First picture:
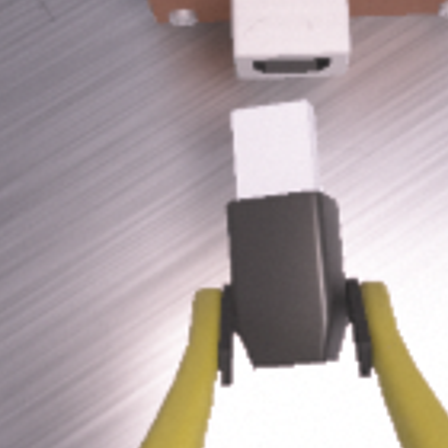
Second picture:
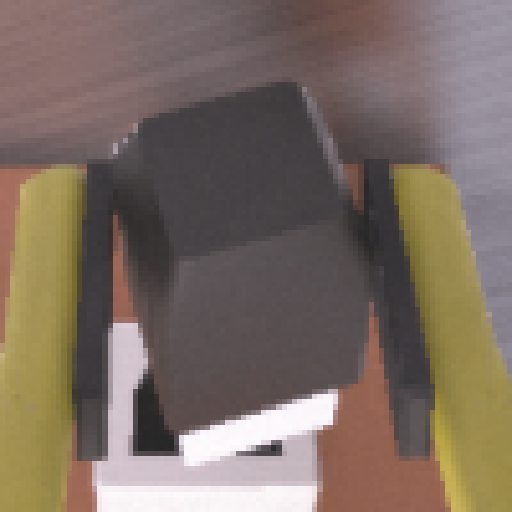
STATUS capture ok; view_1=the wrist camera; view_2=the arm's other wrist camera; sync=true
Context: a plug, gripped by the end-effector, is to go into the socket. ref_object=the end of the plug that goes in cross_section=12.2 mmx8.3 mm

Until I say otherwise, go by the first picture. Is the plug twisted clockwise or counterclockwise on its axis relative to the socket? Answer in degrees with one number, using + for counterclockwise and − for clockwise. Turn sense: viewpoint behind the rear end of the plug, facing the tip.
15
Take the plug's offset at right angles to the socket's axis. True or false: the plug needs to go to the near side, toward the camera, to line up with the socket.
False
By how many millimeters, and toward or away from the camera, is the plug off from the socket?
2 mm toward the camera.
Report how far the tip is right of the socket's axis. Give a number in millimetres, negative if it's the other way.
-3
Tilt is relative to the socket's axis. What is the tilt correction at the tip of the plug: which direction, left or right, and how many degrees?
Right, 3°
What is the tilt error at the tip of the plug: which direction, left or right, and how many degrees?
Left, 3°
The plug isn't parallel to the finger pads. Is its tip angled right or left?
left
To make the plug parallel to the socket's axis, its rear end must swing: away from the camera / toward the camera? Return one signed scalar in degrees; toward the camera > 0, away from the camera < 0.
0
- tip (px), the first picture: (275, 109)
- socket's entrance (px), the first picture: (291, 66)
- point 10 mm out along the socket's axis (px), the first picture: (294, 125)
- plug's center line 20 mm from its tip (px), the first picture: (285, 234)
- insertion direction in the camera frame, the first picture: [-0.05, -0.96, 0.27]
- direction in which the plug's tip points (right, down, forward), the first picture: [-0.09, -0.96, 0.27]
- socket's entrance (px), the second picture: (206, 403)
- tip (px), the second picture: (244, 396)
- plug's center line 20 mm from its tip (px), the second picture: (242, 294)
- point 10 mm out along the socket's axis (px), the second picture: (208, 358)
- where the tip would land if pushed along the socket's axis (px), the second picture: (241, 430)
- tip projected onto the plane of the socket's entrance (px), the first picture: (273, 63)
